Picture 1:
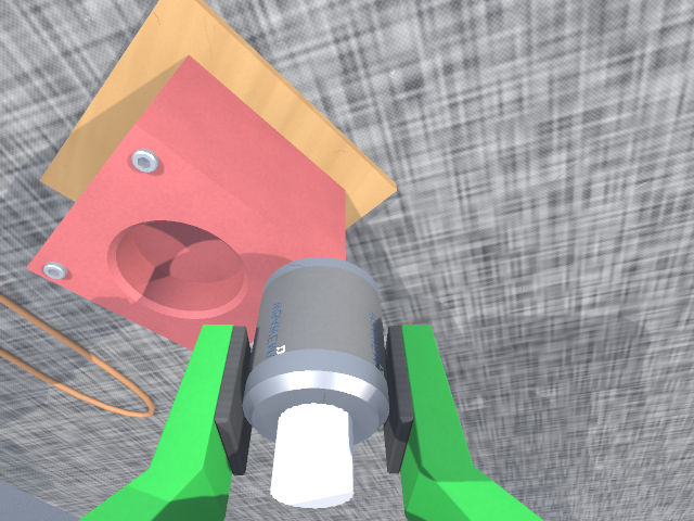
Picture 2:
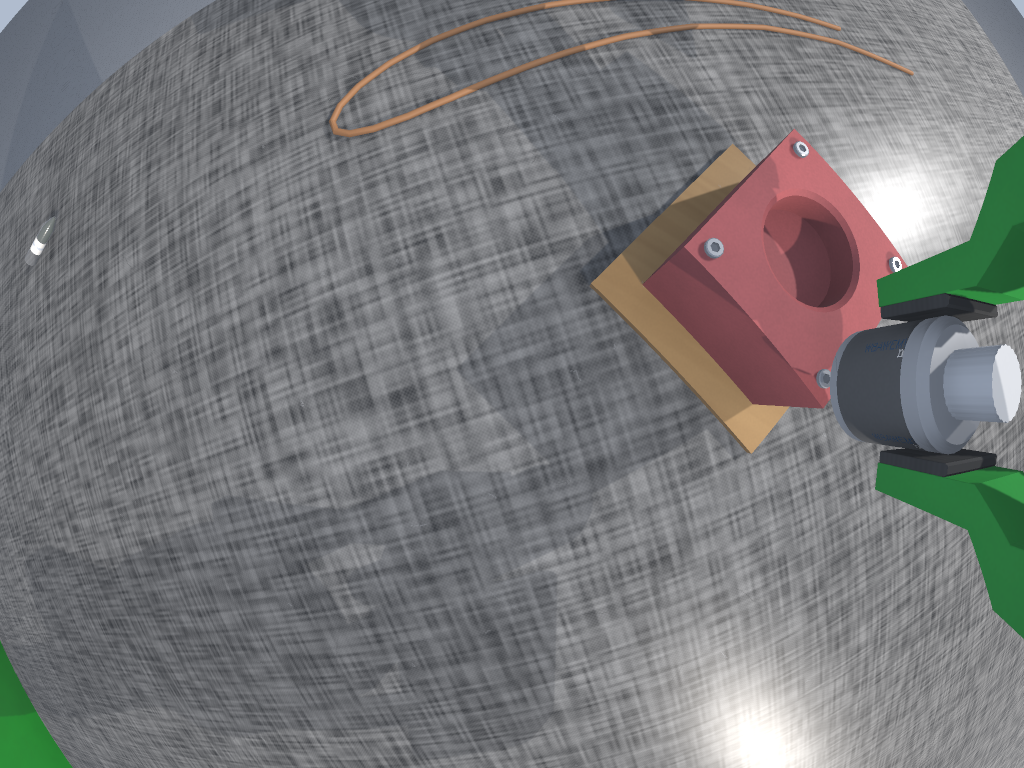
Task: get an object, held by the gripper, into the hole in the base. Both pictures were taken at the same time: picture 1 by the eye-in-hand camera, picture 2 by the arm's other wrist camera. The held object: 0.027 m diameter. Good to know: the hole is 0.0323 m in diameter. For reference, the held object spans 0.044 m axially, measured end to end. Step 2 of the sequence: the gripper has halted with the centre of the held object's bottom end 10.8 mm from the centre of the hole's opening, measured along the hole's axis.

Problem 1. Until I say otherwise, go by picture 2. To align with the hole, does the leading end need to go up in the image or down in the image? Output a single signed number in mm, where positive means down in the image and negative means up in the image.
-37.4

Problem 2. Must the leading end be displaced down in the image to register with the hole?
No

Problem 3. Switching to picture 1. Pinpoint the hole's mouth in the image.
(179, 274)

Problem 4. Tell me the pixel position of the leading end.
(322, 293)

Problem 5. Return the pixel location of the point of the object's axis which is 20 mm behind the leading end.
(318, 367)

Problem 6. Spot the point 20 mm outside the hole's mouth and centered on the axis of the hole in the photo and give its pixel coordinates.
(155, 337)

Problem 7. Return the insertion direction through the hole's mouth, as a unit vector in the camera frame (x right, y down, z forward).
[0.00, -0.67, 0.74]

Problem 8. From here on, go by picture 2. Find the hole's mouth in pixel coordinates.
(814, 248)

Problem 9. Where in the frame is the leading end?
(863, 386)

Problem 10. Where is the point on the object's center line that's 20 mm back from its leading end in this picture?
(920, 385)

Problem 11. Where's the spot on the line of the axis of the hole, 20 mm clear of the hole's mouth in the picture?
(859, 225)

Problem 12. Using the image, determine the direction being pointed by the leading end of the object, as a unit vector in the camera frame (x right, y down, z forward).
[0.03, 0.02, 1.00]

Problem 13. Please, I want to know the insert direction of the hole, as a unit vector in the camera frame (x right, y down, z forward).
[0.03, 0.02, 1.00]

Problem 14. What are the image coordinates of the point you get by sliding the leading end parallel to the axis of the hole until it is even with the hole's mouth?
(837, 386)

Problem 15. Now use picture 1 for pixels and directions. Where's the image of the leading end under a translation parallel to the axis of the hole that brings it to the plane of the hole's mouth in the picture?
(323, 262)

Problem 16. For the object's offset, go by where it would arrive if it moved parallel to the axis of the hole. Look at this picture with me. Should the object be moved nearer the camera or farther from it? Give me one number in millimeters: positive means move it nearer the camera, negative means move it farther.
-15.0 mm

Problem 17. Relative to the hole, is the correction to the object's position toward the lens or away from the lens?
Away from the lens

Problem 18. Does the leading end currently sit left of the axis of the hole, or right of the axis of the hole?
Right

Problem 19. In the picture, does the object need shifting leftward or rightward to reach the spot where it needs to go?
It needs shifting leftward.
